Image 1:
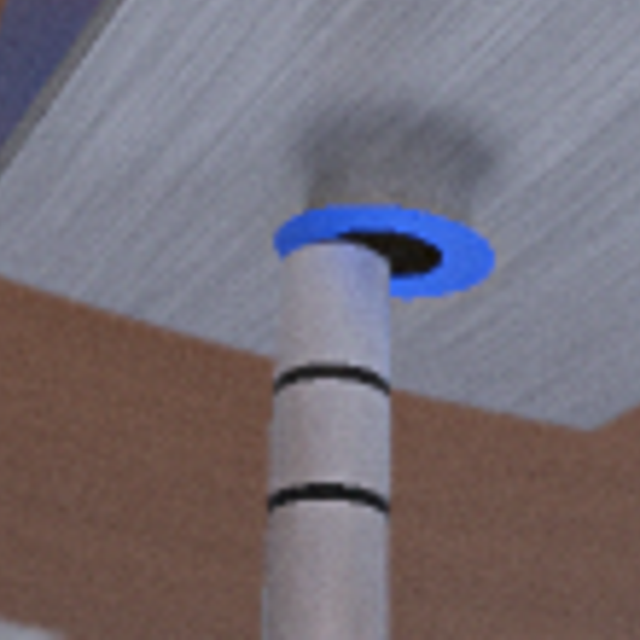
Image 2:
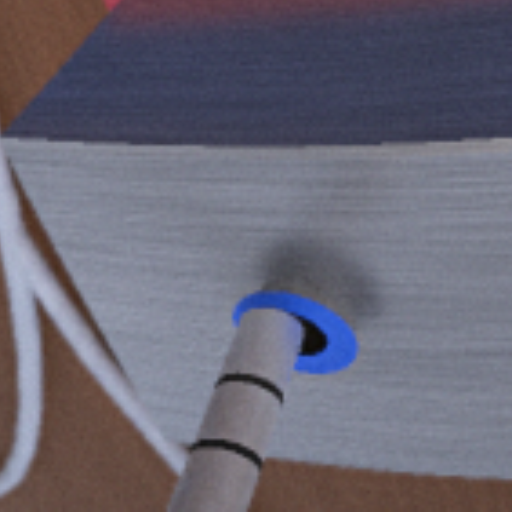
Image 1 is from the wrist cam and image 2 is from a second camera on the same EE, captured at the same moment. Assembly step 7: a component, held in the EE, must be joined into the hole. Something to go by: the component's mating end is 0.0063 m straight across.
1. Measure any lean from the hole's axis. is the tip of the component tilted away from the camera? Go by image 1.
yes
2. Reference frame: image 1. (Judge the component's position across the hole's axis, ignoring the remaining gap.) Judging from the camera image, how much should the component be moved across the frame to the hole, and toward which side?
3 mm toward the right
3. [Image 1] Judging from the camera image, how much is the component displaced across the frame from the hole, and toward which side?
3 mm toward the left
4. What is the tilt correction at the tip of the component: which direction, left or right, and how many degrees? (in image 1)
Right, 5.1°
